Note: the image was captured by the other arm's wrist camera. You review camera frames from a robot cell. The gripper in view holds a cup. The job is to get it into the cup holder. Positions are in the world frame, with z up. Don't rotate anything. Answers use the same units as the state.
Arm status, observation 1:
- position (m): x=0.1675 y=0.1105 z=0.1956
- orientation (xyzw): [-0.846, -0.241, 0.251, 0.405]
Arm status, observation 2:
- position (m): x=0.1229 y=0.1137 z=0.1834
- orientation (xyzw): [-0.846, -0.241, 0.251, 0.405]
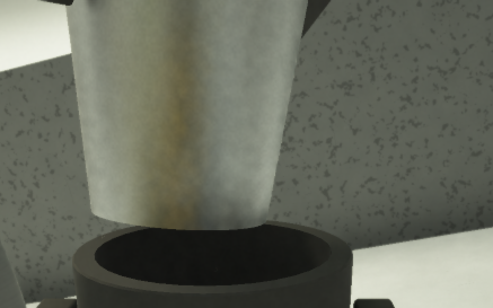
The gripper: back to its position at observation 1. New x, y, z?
x=0.1675 y=0.1105 z=0.1956
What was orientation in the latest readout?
[-0.846, -0.241, 0.251, 0.405]
